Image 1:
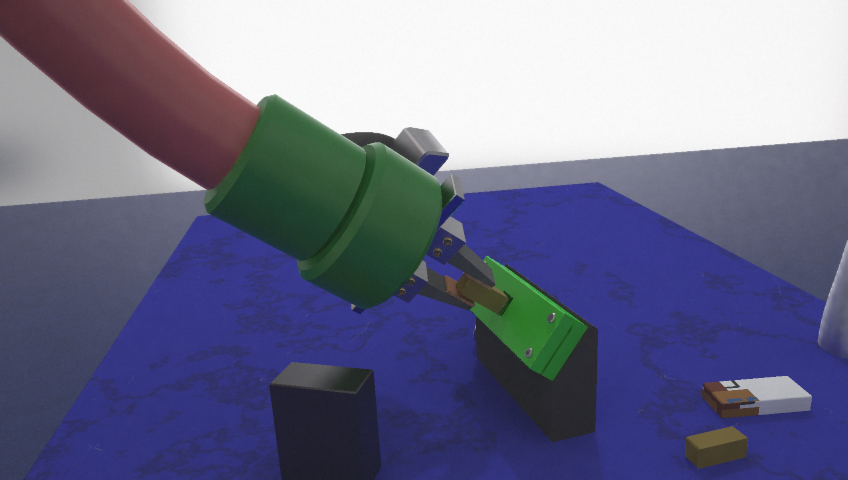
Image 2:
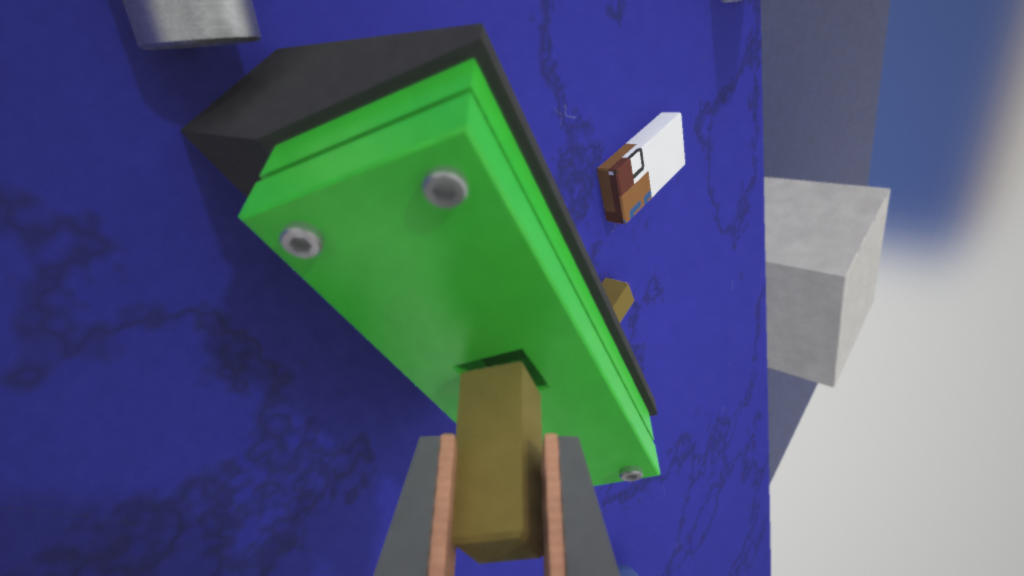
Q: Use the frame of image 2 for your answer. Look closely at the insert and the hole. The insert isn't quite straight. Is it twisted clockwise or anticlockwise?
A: clockwise

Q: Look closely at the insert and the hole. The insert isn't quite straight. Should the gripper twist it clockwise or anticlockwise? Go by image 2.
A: anticlockwise

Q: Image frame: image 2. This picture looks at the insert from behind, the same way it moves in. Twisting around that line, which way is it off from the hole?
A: Clockwise.

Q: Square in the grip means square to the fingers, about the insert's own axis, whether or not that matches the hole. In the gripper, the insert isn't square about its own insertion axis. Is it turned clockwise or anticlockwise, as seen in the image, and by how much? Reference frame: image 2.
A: anticlockwise, 19°

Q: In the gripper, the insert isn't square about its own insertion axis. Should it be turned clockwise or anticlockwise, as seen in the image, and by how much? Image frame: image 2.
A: clockwise, 19°
